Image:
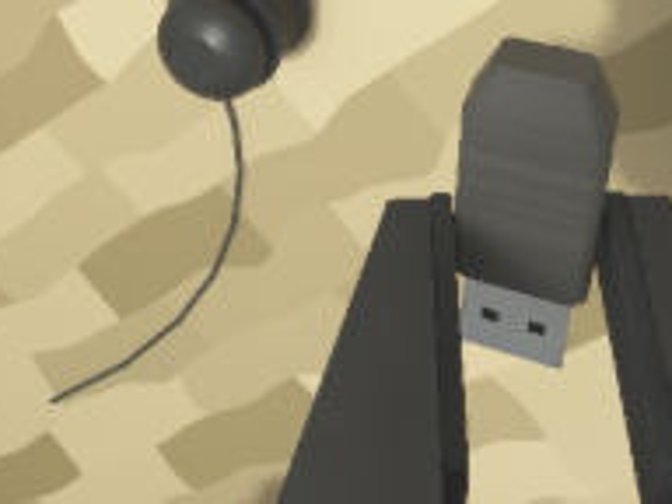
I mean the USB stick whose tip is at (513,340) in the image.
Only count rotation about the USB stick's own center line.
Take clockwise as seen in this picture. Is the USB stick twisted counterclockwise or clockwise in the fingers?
Clockwise
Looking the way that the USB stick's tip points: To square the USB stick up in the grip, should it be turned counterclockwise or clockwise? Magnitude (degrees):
Counterclockwise, 19°
